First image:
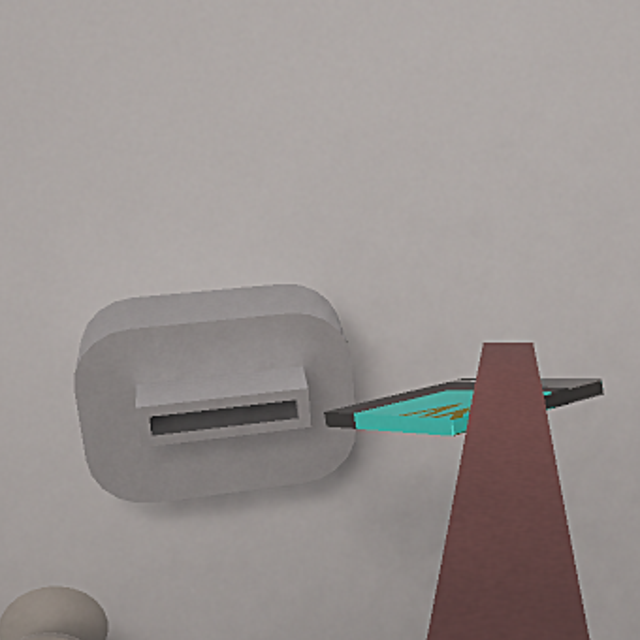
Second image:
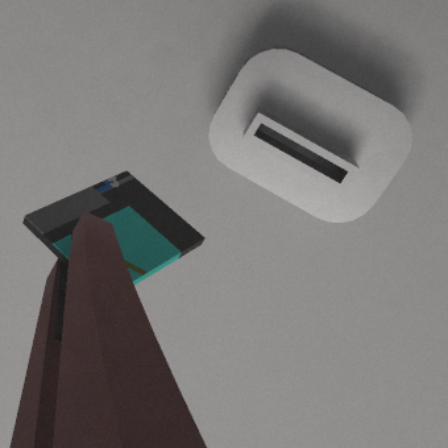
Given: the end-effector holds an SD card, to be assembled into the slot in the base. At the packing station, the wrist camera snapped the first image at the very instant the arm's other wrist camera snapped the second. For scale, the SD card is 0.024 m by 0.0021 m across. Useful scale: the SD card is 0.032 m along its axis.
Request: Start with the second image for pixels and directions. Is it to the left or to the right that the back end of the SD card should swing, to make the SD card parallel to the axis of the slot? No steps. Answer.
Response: right
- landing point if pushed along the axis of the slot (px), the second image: x=182, y=167
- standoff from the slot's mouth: 39.8 mm
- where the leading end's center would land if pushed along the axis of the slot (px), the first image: x=357, y=305
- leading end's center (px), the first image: x=397, y=401
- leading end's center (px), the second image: x=163, y=206
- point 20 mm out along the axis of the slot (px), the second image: x=304, y=170

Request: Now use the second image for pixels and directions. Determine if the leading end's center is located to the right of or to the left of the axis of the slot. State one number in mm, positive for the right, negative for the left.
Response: -30.6

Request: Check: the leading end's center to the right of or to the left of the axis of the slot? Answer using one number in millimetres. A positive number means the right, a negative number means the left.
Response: -30.6
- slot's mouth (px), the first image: x=225, y=417
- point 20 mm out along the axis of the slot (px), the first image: x=230, y=471
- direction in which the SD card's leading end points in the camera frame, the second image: [0.68, -0.32, 0.66]

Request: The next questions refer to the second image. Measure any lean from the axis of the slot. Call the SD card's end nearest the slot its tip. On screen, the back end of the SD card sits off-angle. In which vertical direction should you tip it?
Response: Up

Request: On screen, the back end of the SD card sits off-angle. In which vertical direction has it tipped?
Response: Down
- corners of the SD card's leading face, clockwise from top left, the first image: x=323, y=411, x=463, y=378, x=465, y=391, x=325, y=426

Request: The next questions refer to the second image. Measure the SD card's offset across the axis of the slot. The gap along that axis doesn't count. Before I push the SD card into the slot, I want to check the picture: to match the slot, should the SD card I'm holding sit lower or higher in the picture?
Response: higher
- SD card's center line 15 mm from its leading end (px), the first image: x=454, y=403
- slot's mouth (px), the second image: x=300, y=153
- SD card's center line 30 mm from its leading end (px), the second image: x=70, y=254
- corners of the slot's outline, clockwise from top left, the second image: x=261, y=122, x=348, y=171, x=340, y=183, x=253, y=135
